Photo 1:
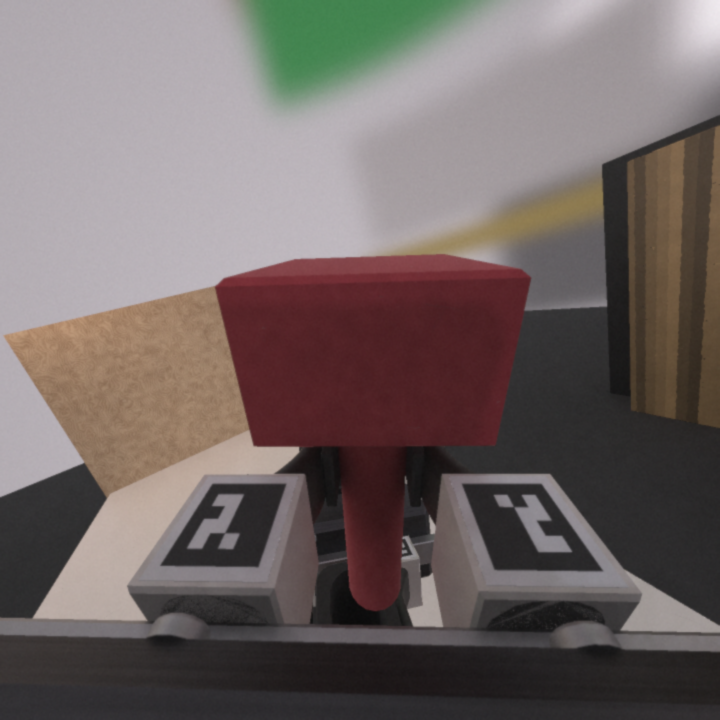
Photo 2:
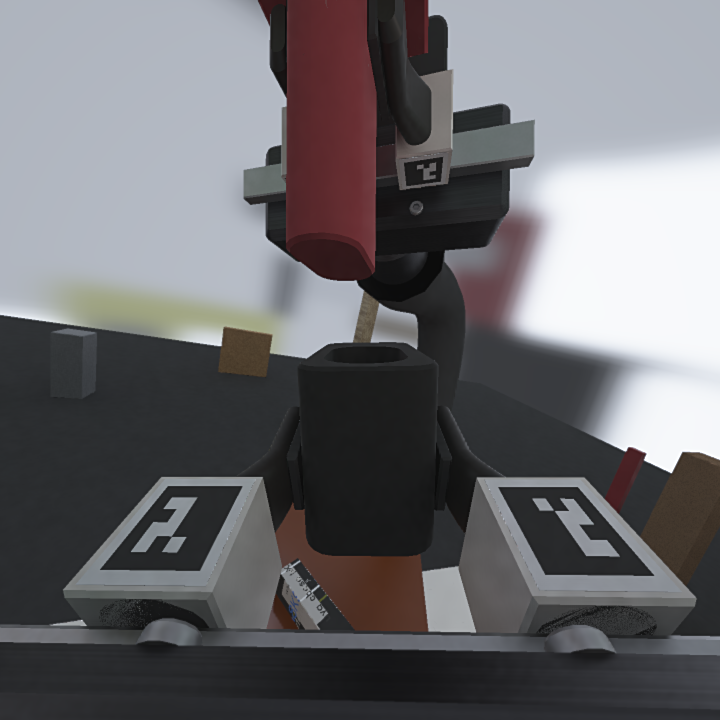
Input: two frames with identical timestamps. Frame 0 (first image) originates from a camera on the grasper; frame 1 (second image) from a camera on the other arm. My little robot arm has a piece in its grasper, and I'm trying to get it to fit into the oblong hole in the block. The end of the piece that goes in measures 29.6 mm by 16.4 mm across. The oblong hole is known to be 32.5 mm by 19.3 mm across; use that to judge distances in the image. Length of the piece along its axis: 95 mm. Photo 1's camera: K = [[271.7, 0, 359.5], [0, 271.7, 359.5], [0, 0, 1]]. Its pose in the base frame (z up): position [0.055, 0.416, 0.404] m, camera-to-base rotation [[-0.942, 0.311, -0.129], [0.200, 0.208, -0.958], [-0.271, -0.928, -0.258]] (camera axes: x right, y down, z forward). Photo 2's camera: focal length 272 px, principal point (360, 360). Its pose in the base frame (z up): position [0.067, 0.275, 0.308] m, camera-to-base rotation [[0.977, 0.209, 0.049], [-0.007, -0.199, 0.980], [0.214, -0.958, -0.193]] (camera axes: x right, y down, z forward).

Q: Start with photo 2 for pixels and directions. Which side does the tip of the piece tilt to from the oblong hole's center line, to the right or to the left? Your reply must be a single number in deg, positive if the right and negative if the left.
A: -2
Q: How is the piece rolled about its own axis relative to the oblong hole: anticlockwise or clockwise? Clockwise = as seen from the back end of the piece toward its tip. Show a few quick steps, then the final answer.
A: Across its tip, its midline runs from (306, 266) to (366, 262)
Matched to the oblong hole, that would run from (304, 264) to (366, 264)
So it's rolled about 12° clockwise
So: clockwise
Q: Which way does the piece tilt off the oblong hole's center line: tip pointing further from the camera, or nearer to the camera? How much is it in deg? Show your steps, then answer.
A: If it were straight, the piece would be seen about 101° from end-on
It's seen about 109° from end-on
Its back end leans 109 - 101 = 8° further from the camera, so its tip points nearer to the camera
So: 8° nearer
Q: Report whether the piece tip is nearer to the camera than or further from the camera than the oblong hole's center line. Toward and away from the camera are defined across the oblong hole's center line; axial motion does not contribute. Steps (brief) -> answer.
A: Photo 2: tip at (335, 264), oblong hole at (365, 352)
Photo 1: tip at (374, 558), oblong hole at (358, 614)
Let g be the gap along the axis, d the offset away from photo 2's camera, and s the offset to the right in photo 2
s ≈ -7.0 mm
In photo 2 it looks 20.9 mm out along the axis: 0.99 g + 0.13 d + 0.01 s = 20.9
In photo 1 it looks 13.5 mm out along the axis: 0.52 g - 0.84 d - 0.13 s = 13.5
Solving: g = 21.4 mm, d = -1.7 mm
So: nearer
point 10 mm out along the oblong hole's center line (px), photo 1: (356, 593)
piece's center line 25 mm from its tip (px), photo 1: (373, 507)
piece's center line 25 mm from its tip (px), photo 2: (336, 158)
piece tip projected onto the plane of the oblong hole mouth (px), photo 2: (338, 354)
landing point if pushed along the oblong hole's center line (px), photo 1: (375, 603)
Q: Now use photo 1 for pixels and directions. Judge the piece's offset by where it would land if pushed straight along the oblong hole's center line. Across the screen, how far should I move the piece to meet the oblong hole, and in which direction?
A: 6.5 mm to the left
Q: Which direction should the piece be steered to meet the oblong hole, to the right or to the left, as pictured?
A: It should be steered to the left.
